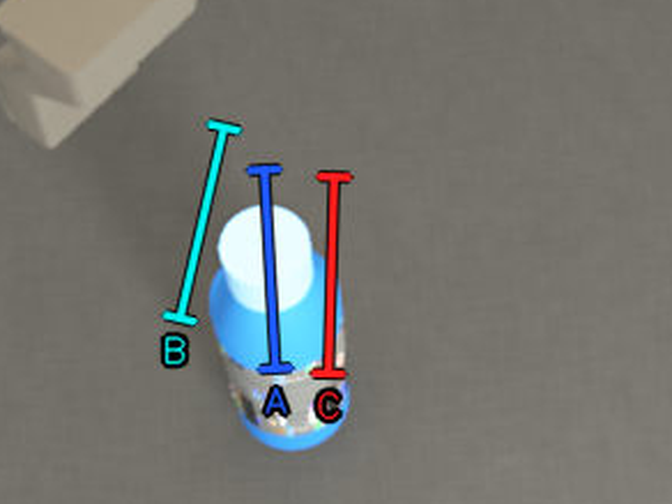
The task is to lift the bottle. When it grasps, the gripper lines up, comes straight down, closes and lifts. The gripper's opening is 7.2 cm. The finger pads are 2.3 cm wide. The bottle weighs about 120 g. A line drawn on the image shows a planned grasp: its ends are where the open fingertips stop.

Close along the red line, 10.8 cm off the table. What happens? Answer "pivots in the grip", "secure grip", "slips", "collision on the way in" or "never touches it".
slips
